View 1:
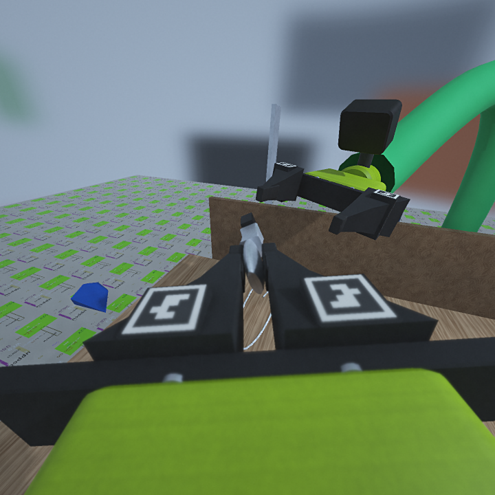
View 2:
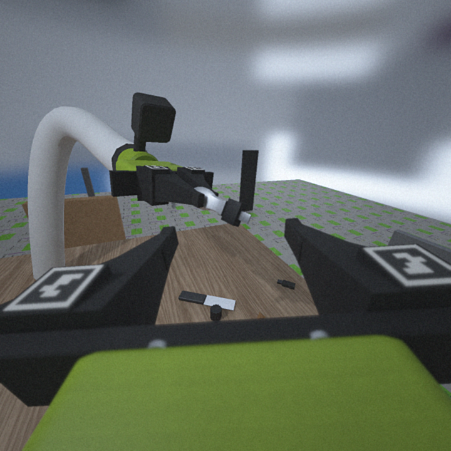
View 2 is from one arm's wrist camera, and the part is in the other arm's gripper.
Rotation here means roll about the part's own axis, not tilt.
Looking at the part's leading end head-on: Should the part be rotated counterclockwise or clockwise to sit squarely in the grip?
Counterclockwise
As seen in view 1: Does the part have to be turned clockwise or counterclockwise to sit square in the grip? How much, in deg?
Clockwise, 19°
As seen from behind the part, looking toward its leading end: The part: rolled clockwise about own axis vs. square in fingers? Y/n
No
